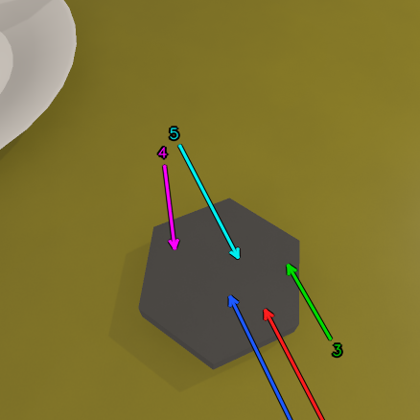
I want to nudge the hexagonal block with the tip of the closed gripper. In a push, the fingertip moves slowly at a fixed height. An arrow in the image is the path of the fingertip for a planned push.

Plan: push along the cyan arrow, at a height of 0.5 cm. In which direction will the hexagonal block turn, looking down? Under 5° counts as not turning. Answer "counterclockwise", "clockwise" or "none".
clockwise

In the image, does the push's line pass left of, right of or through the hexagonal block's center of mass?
Right of it

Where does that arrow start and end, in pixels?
From (179, 145) to (237, 257)
